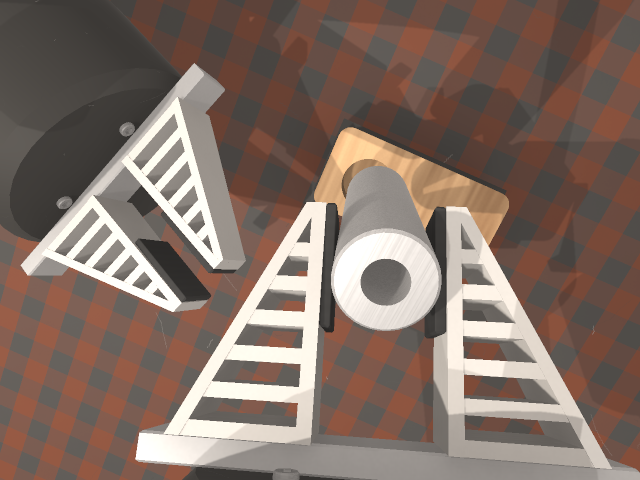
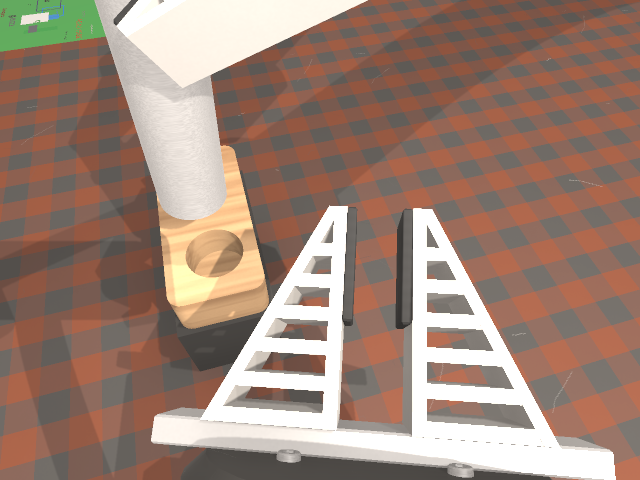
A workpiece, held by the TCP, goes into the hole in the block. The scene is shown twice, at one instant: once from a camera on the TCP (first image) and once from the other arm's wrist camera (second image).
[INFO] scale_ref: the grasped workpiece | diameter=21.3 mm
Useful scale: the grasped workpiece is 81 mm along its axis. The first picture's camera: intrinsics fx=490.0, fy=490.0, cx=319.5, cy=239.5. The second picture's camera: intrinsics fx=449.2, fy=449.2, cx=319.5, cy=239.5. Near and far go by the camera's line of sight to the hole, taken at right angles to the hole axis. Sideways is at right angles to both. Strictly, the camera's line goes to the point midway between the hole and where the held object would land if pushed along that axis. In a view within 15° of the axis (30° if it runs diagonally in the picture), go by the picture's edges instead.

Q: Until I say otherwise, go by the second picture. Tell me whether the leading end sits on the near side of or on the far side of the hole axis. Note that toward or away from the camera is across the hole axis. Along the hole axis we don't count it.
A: far side
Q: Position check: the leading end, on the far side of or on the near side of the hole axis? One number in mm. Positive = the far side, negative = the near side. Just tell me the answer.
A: 3.4
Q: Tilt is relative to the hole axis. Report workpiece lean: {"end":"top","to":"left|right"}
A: {"end":"top","to":"right"}
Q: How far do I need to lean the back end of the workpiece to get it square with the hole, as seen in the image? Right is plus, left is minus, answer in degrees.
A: -4°
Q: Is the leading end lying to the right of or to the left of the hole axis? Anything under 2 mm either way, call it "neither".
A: neither
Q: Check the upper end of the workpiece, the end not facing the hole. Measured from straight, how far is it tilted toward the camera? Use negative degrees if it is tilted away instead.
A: -2°
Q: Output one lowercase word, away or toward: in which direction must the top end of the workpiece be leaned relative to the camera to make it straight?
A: toward
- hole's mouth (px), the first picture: (367, 185)
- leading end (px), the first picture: (377, 196)
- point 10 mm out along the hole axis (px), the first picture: (367, 188)
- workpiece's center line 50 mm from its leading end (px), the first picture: (381, 236)
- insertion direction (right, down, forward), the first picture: [0.10, -0.21, 0.97]
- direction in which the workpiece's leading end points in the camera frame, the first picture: [0.09, -0.29, 0.95]
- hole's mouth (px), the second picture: (214, 252)
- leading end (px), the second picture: (193, 194)
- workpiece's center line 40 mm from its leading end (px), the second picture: (168, 86)
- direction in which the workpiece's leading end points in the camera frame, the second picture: [-0.07, 0.60, 0.79]
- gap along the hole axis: 30.2 mm
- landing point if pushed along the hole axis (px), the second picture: (211, 246)
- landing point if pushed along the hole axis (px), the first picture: (375, 186)
